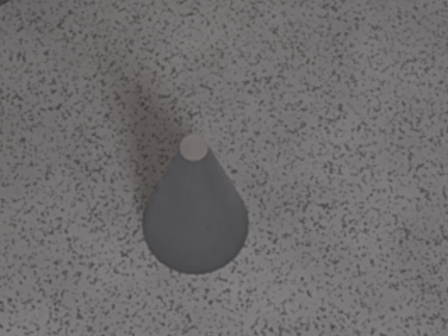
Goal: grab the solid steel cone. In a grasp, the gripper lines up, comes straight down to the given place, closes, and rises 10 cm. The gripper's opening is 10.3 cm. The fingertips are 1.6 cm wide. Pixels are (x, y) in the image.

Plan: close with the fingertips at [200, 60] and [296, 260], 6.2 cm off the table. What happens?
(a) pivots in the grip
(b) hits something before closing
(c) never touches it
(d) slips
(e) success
c
